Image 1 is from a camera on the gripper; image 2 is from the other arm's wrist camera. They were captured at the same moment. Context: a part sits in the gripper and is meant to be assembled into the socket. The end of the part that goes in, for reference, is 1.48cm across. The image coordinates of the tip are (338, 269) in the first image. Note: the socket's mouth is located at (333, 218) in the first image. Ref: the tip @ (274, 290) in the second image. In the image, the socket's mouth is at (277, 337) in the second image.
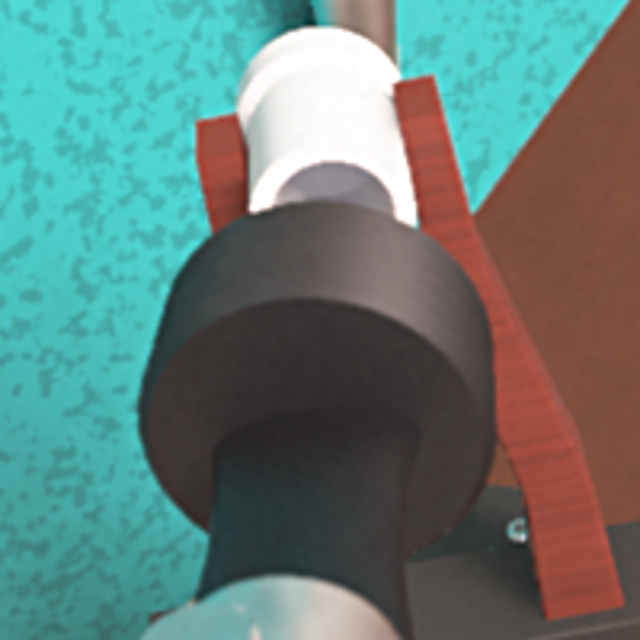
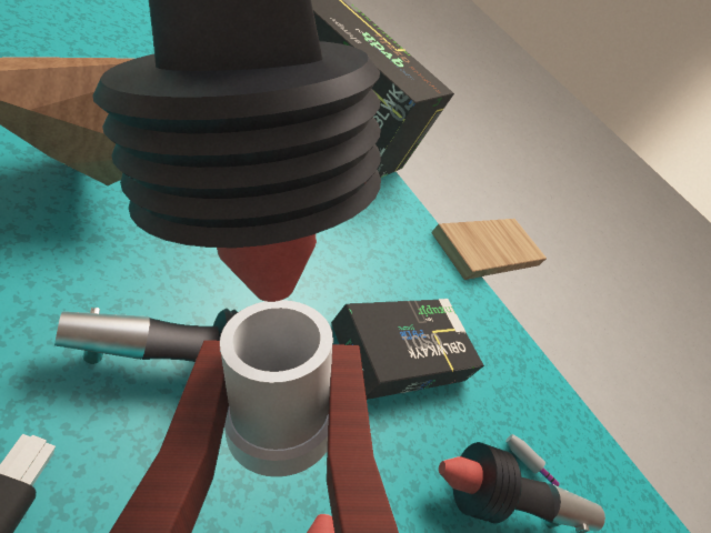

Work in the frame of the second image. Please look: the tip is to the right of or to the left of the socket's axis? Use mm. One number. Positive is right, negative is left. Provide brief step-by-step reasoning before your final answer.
Tip at (274, 290), socket at (277, 337)
Gap along the axis ≈ 11.0 mm
Pushed straight in, it lands at (276, 337)
Its miss has a component of 0.2 px left
Scale that way ≈ 5.83 px/mm
Offset = 0.2 / 5.83 = 0.0 mm
Answer: 0.0
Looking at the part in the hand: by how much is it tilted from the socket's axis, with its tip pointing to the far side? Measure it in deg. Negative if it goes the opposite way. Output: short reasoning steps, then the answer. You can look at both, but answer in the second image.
If it were straight, the part would be seen about 49° from end-on
It's seen about 55° from end-on
Its rear end leans 55 - 49 = 6° to the far side, so its tip points to the near side
Answer: -6
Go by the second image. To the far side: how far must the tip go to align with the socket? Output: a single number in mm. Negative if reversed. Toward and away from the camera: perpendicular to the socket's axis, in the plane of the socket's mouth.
0.0
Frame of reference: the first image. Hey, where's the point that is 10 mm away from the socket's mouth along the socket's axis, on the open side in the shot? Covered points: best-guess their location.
(338, 264)
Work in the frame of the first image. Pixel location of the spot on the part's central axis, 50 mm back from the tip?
(304, 548)
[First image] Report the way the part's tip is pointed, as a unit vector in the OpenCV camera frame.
[-0.01, -0.66, 0.75]
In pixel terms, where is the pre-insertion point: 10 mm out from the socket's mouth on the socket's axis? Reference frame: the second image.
(275, 294)
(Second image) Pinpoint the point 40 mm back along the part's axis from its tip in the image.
(231, 12)
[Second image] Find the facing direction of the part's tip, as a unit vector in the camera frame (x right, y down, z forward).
[0.04, 0.84, 0.55]
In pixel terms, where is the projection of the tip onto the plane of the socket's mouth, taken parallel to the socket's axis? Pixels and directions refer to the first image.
(333, 218)
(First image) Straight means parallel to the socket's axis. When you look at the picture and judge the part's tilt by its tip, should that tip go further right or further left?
The tip should go further left.
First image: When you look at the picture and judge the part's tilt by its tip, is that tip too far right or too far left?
The tip is too far right.
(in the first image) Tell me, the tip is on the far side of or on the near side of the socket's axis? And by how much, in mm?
0.0 mm
